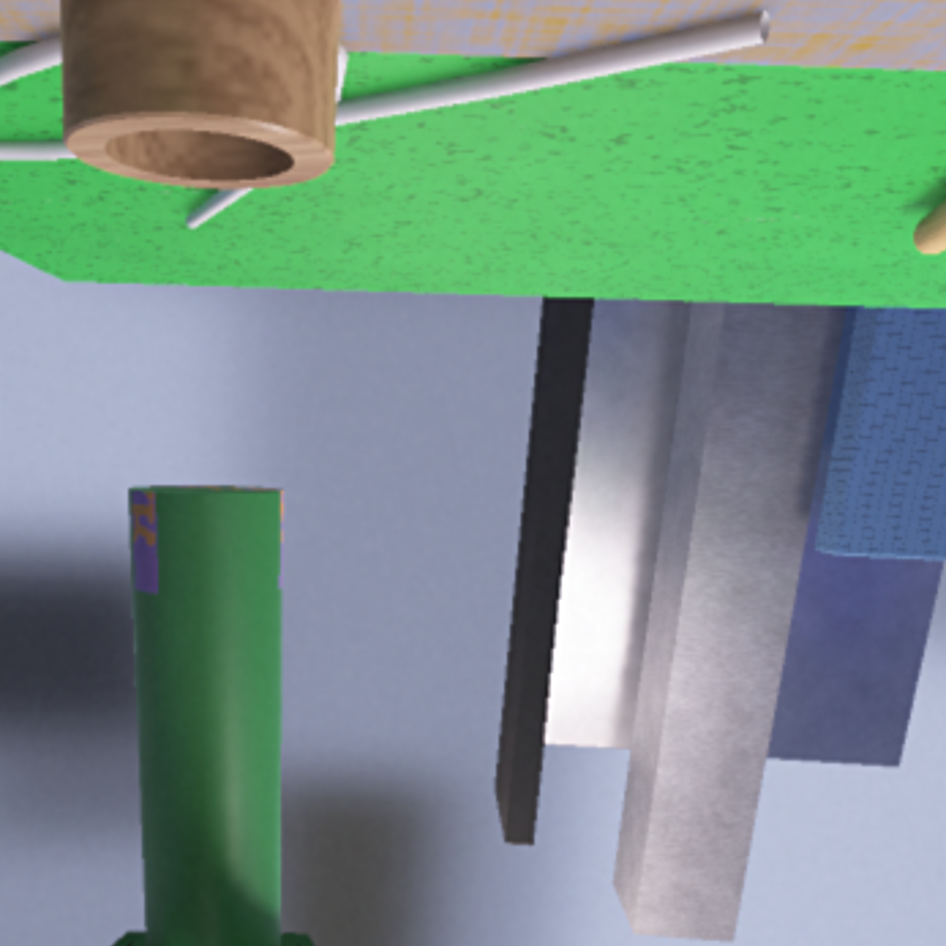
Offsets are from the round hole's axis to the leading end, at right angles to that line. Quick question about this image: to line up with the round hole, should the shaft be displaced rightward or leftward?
It should be displaced leftward.

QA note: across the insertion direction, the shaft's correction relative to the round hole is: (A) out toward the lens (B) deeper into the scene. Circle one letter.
B

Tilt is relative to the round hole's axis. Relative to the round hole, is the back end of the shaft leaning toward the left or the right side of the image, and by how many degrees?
Toward the right side, 2 degrees

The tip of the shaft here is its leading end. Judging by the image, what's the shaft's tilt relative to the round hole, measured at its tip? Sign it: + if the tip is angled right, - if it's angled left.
-2°
